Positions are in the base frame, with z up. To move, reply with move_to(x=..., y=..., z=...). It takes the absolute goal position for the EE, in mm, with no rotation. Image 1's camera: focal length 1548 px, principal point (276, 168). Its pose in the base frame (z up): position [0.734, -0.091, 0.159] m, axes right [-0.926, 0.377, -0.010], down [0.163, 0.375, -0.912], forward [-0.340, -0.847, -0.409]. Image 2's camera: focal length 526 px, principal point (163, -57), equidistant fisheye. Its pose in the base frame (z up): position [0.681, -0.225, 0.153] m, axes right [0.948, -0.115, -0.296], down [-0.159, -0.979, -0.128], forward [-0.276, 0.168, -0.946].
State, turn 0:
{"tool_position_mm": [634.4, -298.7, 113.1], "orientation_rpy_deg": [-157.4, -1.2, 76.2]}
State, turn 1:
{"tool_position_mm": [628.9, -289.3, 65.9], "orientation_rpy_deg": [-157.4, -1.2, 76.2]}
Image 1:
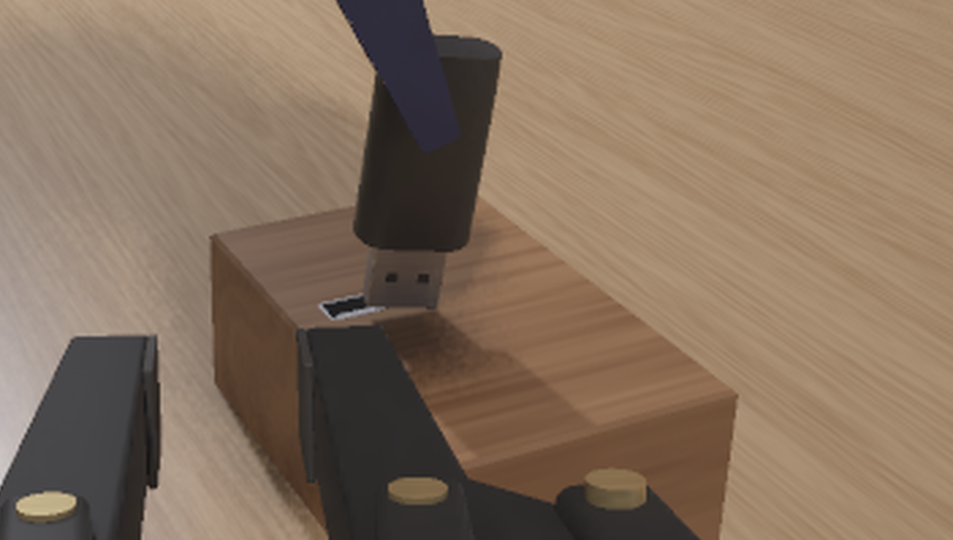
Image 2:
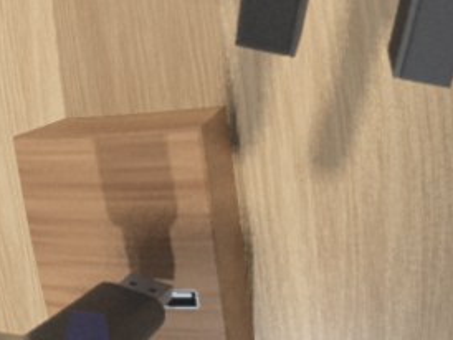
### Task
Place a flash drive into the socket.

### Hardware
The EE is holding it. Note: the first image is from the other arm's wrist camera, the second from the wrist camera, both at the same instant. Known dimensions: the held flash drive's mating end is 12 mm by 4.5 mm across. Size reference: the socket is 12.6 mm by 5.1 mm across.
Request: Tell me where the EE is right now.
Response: [628.9, -289.3, 65.9]

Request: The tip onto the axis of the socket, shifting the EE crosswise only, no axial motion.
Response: move_to(x=633.4, y=-294.5, z=65.9)

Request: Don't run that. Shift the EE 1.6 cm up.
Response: move_to(x=628.9, y=-289.3, z=81.9)
